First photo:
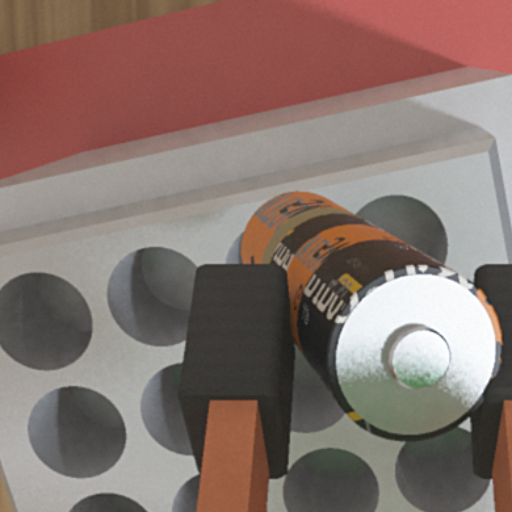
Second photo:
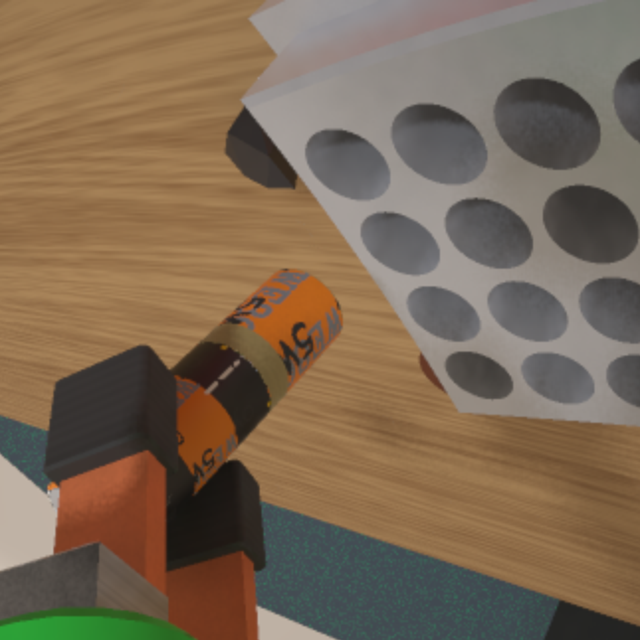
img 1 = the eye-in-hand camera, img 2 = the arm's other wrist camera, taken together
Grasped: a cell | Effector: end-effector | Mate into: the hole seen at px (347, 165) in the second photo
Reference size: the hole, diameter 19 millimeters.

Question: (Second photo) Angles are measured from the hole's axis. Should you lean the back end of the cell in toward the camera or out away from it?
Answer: away
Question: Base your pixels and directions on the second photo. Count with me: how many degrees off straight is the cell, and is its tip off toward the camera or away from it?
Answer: 10 degrees, away from the camera.
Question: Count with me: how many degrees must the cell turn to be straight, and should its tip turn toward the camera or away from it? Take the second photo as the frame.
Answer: 10 degrees, toward the camera.
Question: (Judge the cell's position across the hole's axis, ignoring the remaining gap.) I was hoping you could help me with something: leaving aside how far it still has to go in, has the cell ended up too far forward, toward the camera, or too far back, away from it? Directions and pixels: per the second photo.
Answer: back
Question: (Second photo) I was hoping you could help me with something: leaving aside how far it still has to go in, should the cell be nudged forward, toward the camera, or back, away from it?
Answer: forward
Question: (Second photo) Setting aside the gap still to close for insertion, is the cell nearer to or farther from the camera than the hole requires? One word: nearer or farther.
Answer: farther
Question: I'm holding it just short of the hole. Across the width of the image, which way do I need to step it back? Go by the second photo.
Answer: To the left.
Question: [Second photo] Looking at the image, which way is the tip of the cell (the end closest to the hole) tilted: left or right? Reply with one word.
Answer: right
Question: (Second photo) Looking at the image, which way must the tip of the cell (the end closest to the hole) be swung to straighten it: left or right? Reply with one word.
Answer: left
